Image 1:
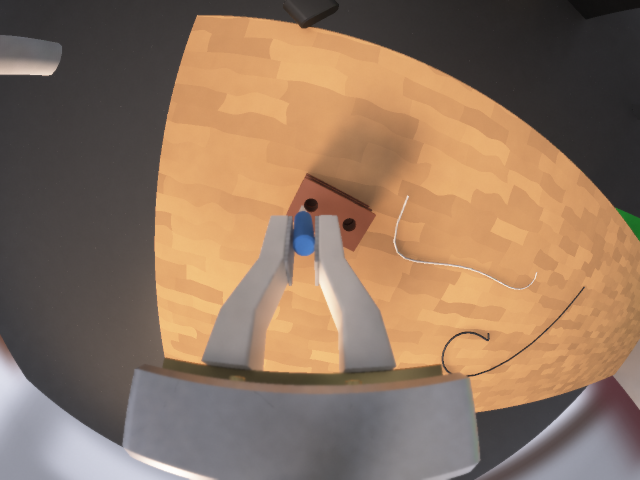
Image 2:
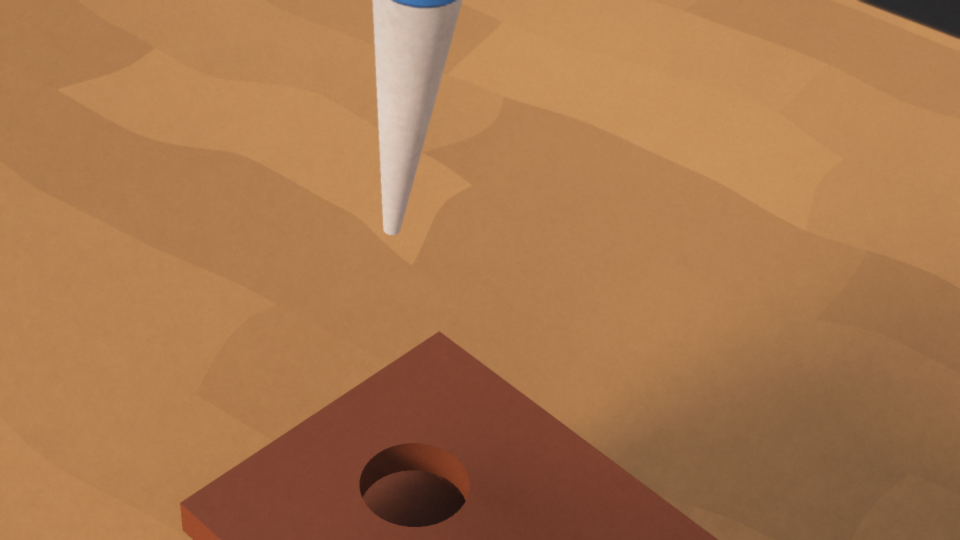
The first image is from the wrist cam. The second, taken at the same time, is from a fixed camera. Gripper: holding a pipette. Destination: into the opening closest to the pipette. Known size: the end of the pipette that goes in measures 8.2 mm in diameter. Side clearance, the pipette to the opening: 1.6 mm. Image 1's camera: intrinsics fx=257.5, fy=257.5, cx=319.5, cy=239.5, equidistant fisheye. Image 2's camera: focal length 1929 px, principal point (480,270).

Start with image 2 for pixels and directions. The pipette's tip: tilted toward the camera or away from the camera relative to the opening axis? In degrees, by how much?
Away, 1.4 deg

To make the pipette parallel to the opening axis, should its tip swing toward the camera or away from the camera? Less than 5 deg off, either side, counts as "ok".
ok

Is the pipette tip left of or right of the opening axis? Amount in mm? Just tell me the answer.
Left, 2.8 mm

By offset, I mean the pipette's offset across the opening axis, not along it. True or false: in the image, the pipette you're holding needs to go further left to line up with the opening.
False

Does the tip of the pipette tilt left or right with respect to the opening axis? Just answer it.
Left

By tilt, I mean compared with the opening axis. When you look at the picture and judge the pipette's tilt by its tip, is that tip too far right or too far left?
The tip is too far left.

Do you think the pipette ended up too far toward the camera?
No

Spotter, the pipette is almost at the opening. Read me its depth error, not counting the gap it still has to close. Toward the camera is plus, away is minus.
-7.5 mm

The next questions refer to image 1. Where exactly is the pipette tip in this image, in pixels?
(302,206)

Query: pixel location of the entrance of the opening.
(311,205)

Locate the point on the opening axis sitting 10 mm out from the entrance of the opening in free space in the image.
(310,208)

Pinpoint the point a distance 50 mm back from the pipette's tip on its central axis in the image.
(303,230)

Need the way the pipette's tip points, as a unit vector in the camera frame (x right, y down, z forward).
[-0.08, -0.37, 0.93]

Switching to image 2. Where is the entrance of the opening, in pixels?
(414,484)

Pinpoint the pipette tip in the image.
(391,229)

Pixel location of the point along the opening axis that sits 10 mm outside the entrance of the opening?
(416,418)

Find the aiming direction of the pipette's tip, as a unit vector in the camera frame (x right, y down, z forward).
[-0.11, 0.71, 0.69]

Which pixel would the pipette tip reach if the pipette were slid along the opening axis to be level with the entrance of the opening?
(388,429)

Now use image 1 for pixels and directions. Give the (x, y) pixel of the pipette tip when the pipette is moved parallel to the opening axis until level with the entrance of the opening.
(304,197)

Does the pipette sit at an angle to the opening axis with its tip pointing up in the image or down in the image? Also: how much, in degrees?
Up, 0.1 deg

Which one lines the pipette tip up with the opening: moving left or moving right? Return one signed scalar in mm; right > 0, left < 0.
5.0

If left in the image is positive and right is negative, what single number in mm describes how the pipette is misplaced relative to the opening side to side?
+5.0 mm
